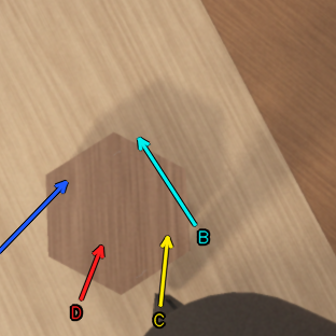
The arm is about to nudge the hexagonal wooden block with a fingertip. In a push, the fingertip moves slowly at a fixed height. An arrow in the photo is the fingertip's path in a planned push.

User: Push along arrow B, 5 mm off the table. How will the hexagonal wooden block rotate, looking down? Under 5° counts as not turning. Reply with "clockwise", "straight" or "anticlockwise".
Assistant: anticlockwise
